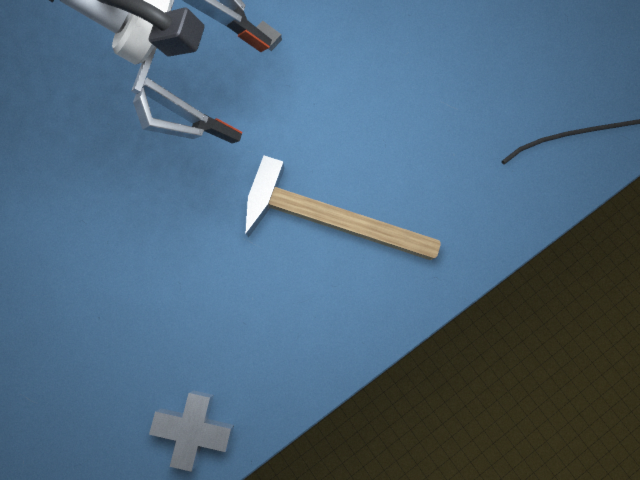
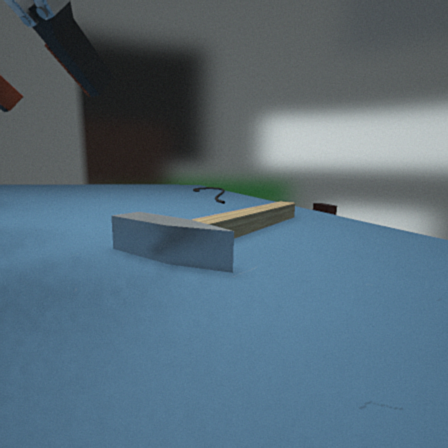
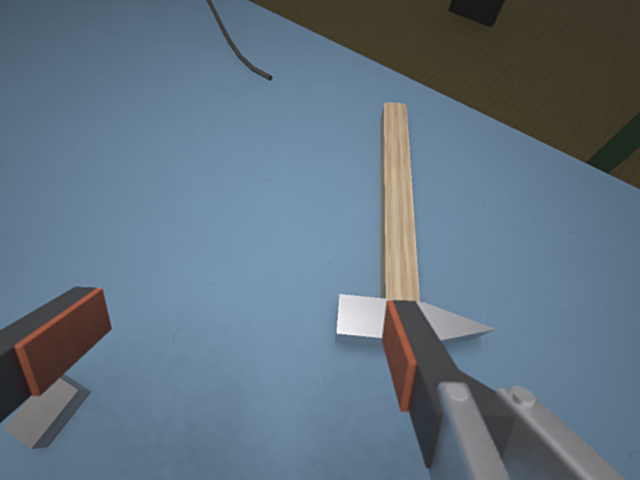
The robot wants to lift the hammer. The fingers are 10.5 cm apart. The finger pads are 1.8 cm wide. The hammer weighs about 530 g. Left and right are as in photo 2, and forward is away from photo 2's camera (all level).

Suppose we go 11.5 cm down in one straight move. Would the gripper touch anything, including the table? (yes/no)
yes
